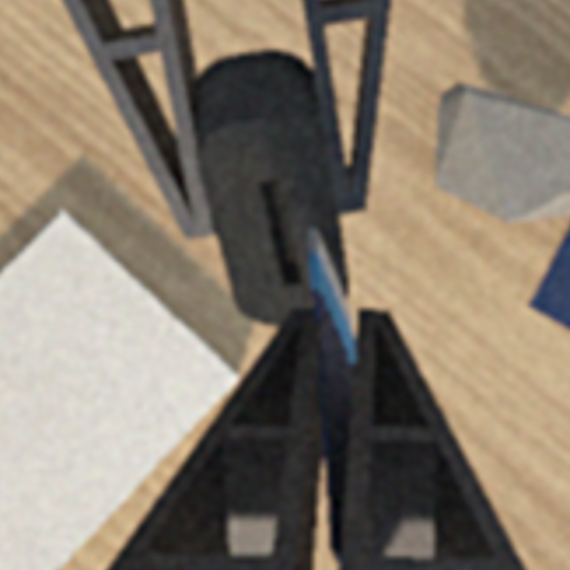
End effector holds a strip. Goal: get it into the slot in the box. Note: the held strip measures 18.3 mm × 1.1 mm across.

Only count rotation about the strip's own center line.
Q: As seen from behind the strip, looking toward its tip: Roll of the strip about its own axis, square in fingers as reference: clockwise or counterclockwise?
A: counterclockwise
